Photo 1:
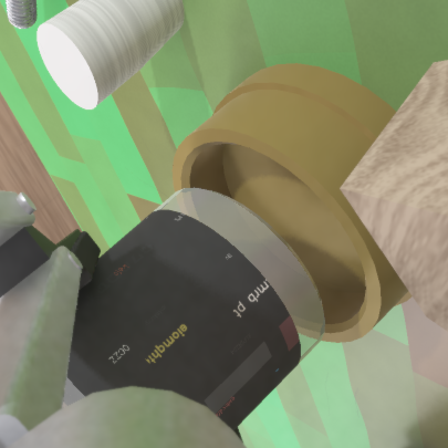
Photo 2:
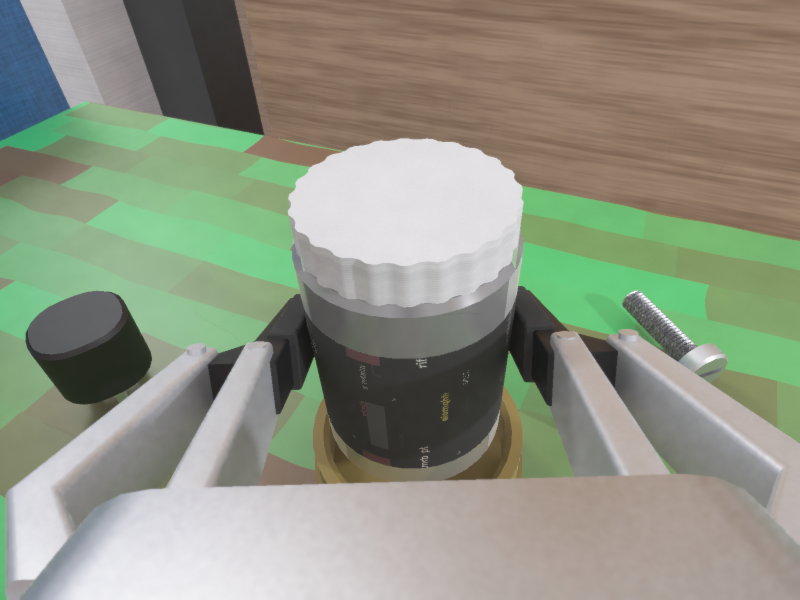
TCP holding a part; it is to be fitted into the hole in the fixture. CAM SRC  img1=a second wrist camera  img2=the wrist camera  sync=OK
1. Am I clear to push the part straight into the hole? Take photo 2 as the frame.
Yes. It's lined up and straight, so slide it straight in.
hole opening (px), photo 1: (265, 244)
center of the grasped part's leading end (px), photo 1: (243, 269)
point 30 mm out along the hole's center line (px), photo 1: (196, 307)
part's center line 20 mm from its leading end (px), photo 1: (197, 312)
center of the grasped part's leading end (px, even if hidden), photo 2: (413, 409)
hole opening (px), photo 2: (416, 424)
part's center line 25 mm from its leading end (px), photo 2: (411, 365)
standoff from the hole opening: 1.10 cm
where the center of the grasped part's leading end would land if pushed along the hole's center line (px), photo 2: (414, 426)
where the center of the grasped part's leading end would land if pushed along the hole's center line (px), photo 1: (268, 246)
